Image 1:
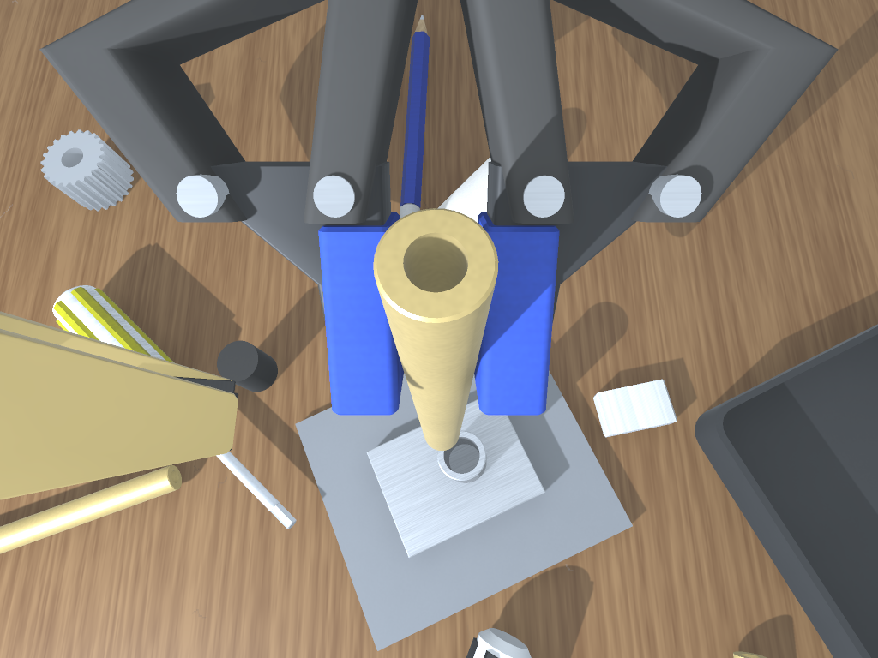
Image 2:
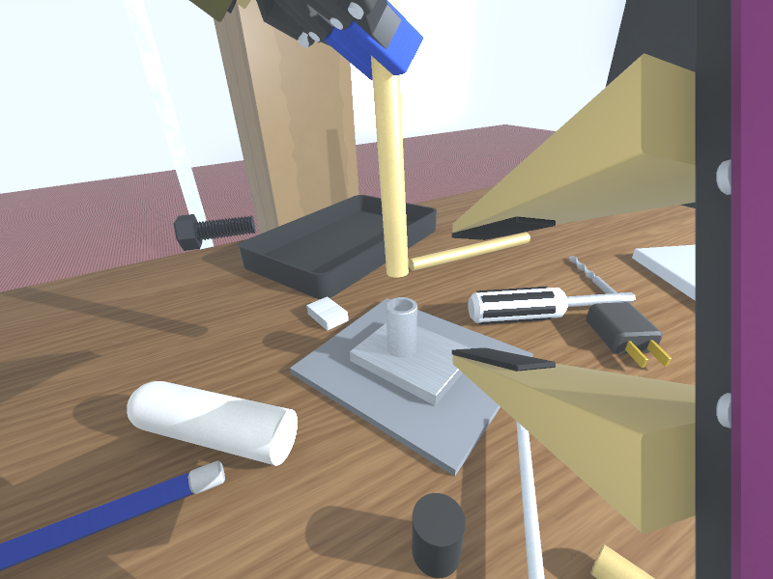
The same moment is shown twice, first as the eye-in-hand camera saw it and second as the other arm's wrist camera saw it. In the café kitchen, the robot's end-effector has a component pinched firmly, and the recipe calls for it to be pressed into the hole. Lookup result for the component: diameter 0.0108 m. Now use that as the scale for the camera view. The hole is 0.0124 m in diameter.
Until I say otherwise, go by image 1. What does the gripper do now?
Tilt the component's back end 4.6° left, pivoting on its bottom. Move the component 4.8 mm right and 4.9 mm down in the image. Then guide it straight in.
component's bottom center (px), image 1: [441, 432]
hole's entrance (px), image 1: [461, 455]
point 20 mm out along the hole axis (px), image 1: [458, 450]
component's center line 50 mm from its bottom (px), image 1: [440, 405]
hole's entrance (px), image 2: [401, 305]
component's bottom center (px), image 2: [397, 272]
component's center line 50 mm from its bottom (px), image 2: [391, 167]
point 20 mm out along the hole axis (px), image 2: [401, 272]
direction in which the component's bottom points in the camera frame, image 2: [0.08, 0.89, 0.46]
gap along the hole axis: 23.4 mm
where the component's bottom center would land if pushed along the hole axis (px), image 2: [398, 311]
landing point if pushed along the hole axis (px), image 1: [447, 440]

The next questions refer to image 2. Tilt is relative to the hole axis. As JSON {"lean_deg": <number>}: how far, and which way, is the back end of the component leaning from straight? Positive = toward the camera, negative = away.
{"lean_deg": -4.0}

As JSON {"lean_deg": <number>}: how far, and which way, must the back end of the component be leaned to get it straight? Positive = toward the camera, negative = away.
{"lean_deg": 4.0}
